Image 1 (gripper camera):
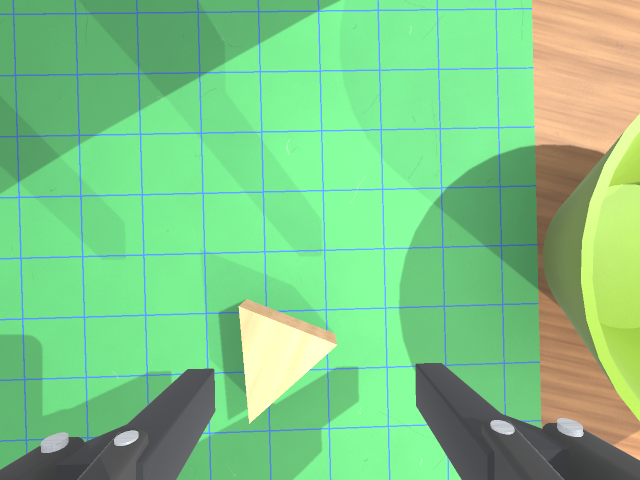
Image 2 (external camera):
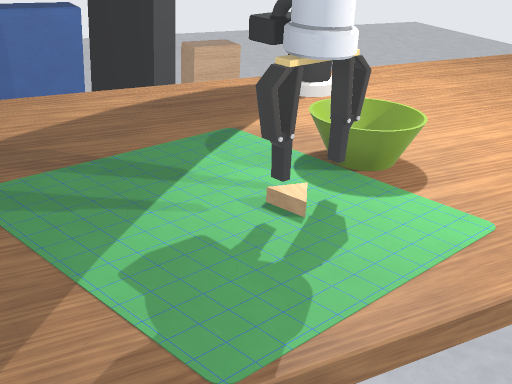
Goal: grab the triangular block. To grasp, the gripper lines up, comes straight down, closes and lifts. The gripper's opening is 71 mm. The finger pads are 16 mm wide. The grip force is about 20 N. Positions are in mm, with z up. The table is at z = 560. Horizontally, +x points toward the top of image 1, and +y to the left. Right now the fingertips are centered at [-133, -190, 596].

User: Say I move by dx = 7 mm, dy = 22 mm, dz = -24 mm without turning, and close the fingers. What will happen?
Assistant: It's held firmly, and lifts cleanly.

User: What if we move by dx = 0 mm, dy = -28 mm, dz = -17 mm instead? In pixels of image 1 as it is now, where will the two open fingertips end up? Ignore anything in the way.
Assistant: [297, 370] and [470, 365]

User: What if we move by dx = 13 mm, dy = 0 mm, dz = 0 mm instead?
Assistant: [215, 354] and [415, 349]
